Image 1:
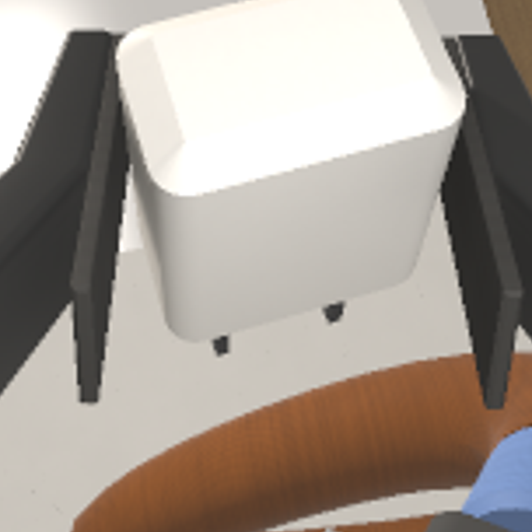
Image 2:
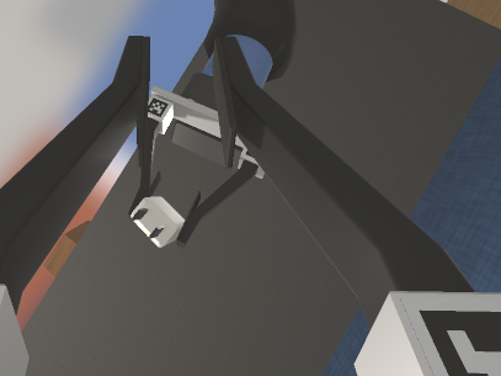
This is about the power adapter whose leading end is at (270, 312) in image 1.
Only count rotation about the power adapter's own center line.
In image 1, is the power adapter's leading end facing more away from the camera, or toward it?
Away
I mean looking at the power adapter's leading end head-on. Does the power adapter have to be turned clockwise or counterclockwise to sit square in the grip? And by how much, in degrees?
Counterclockwise, 17.5°
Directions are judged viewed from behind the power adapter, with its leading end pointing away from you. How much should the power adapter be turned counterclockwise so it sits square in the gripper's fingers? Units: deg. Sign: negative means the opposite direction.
-17.5
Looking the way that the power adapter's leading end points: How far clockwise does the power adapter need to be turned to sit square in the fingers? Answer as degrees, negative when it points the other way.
17.5
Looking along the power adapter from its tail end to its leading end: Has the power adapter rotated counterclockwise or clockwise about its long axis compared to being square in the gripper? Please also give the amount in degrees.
Counterclockwise, 17.5°
